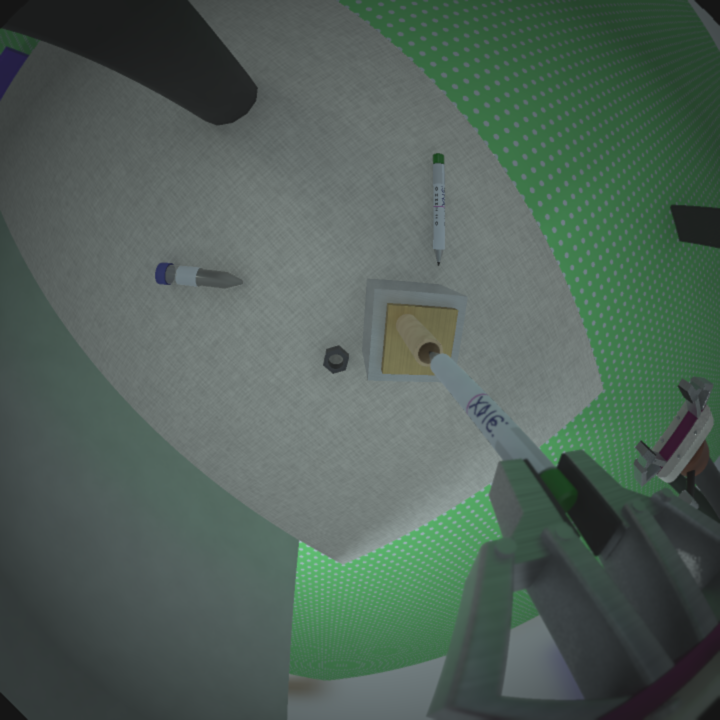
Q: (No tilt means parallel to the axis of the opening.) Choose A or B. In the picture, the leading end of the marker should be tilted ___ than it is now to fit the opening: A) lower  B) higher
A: A
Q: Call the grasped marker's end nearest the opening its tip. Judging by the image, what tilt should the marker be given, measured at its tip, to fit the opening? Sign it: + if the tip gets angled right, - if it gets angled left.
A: 5°
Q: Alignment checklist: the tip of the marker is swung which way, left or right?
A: left
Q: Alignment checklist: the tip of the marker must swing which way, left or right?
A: right
